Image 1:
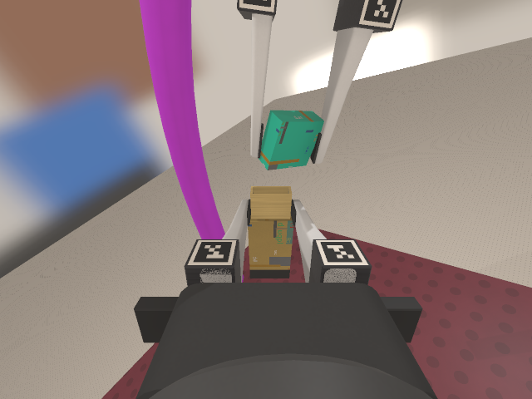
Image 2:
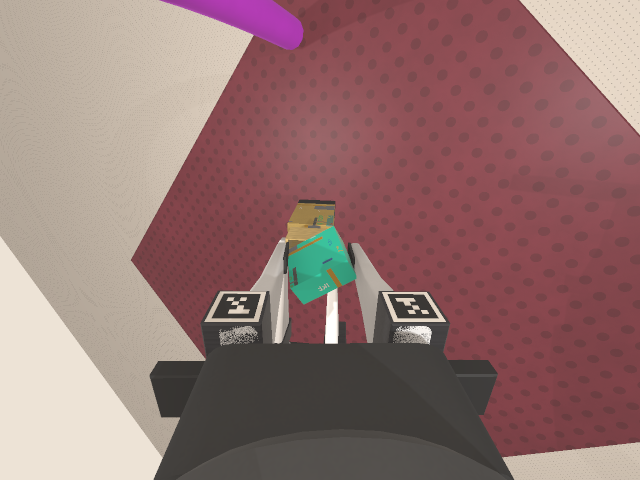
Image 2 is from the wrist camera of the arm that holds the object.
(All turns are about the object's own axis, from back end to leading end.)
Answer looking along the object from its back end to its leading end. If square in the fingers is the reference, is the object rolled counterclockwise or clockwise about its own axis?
Counterclockwise
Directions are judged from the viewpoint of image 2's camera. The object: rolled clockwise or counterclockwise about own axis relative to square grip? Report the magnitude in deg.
Counterclockwise, 29°
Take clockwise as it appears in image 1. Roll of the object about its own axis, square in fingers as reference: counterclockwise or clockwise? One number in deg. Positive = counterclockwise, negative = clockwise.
29
